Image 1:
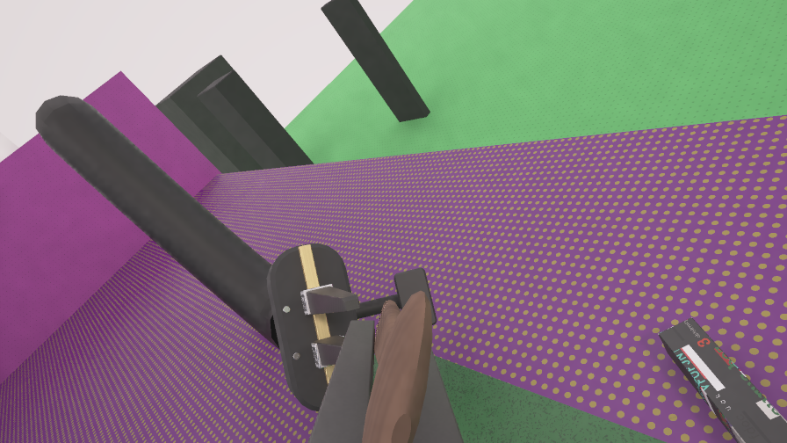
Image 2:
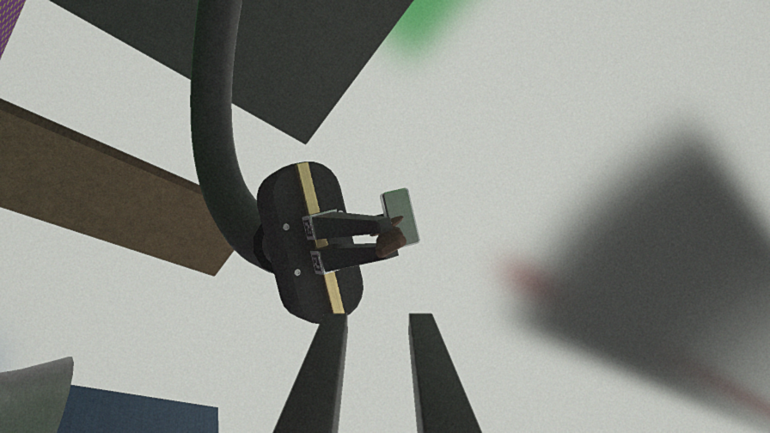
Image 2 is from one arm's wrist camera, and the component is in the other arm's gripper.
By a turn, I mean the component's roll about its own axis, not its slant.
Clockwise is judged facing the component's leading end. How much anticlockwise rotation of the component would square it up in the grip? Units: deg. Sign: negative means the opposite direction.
-16
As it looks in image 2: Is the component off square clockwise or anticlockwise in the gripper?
Anticlockwise
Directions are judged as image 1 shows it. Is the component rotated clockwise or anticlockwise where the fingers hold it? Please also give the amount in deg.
Clockwise, 16°
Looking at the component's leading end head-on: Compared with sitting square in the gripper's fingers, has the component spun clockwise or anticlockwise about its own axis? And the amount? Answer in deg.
Anticlockwise, 16°
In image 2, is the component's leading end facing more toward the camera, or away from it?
Toward
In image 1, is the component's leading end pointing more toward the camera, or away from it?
Away
